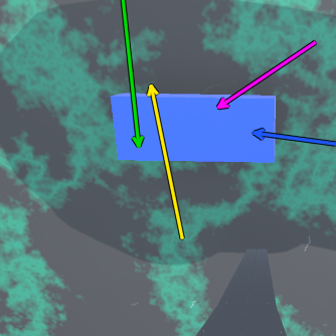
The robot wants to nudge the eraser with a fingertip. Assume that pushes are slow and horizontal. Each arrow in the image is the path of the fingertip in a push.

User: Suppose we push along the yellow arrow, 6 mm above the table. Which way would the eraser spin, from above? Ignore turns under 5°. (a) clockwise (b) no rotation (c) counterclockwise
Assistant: a
